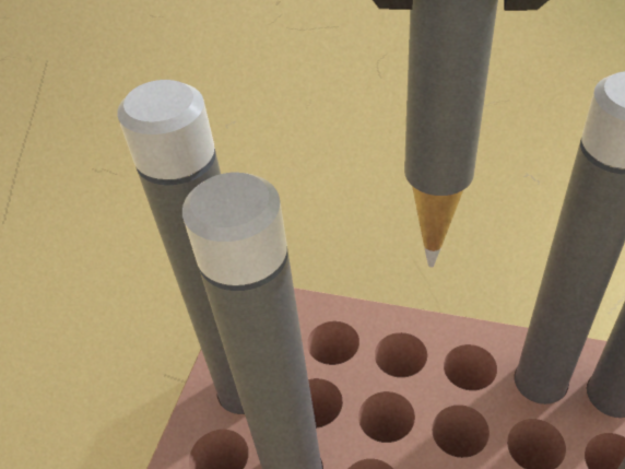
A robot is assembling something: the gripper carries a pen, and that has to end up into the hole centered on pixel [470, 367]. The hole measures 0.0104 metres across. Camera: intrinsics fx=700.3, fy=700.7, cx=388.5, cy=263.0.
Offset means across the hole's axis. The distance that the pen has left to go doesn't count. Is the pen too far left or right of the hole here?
left
